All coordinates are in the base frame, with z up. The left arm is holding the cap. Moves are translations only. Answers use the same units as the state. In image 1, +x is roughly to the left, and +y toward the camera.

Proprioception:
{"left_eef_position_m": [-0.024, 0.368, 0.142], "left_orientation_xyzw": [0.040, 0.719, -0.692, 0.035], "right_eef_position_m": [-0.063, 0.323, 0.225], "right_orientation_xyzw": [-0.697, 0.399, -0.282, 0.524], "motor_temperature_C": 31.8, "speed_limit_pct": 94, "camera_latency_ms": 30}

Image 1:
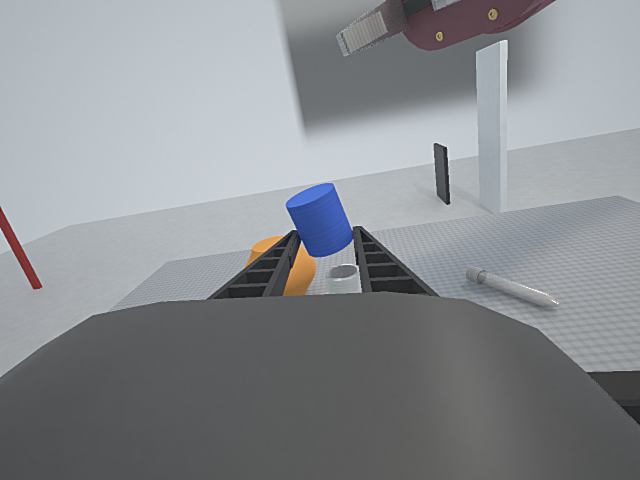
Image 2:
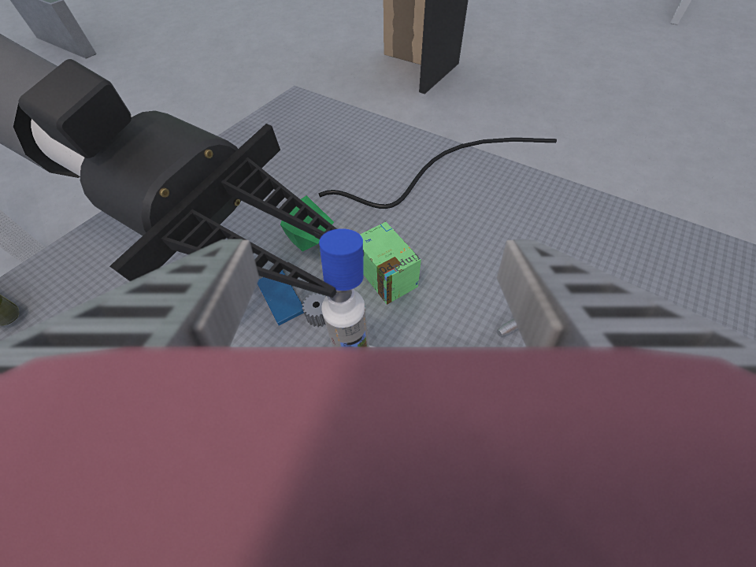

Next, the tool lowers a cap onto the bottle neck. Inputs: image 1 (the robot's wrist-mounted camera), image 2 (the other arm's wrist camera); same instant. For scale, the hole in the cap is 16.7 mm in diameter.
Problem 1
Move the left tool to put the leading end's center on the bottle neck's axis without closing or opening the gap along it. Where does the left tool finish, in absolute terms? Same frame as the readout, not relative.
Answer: [-0.027, 0.370, 0.142]

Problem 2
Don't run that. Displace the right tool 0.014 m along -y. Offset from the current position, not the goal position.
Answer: [0.000, -0.014, 0.000]

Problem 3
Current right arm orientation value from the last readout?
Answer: [-0.697, 0.399, -0.282, 0.524]
